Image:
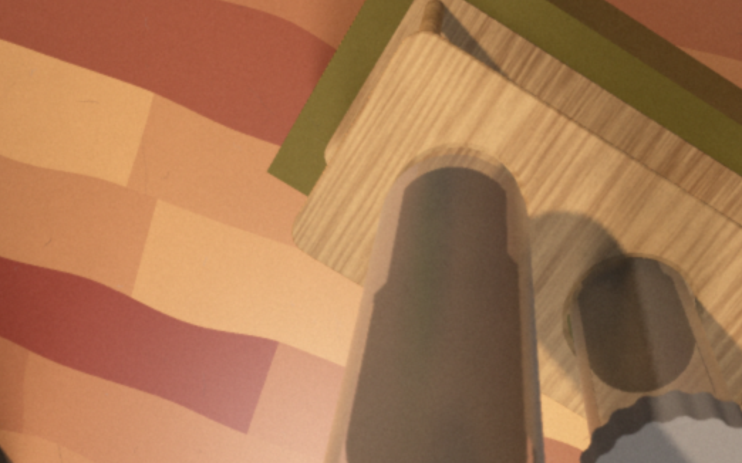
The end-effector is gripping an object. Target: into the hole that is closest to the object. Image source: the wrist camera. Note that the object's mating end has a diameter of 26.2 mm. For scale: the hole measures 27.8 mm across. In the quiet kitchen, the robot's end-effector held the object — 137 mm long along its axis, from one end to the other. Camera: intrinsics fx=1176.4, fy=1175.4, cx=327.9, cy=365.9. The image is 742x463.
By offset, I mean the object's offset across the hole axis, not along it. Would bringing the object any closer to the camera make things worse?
Yes

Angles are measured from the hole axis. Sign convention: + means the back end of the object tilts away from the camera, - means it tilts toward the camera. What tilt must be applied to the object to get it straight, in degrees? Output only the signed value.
-3
